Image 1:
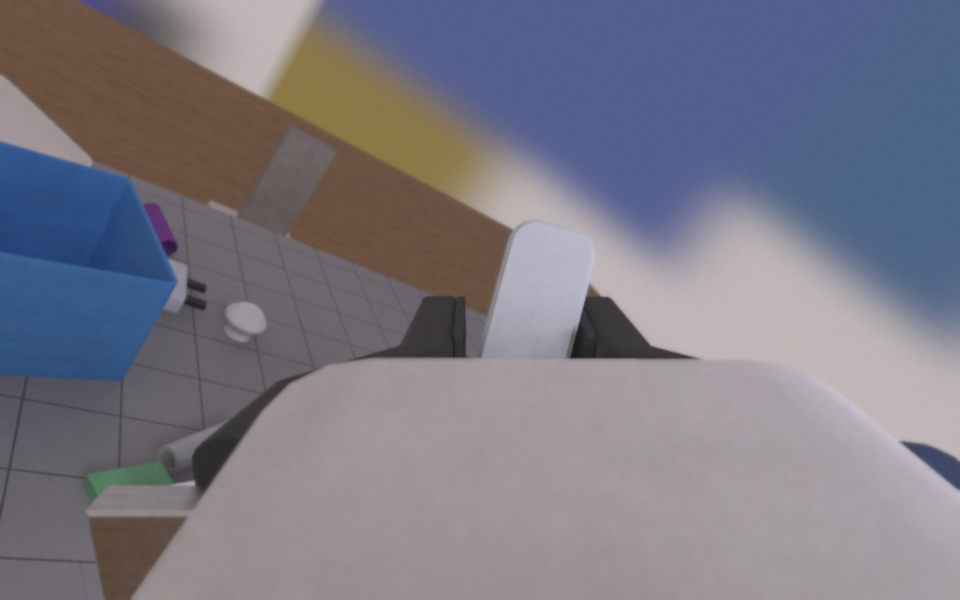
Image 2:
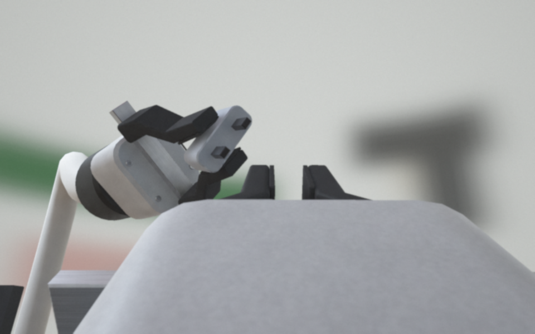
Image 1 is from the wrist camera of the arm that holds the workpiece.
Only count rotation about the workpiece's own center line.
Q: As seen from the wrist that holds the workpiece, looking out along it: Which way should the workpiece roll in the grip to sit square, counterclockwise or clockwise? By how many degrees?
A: Counterclockwise, 15°

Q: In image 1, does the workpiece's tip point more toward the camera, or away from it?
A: Away

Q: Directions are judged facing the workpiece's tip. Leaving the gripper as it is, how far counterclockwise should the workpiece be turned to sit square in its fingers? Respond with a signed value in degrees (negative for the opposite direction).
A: -15

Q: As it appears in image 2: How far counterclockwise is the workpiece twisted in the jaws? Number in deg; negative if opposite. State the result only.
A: 15
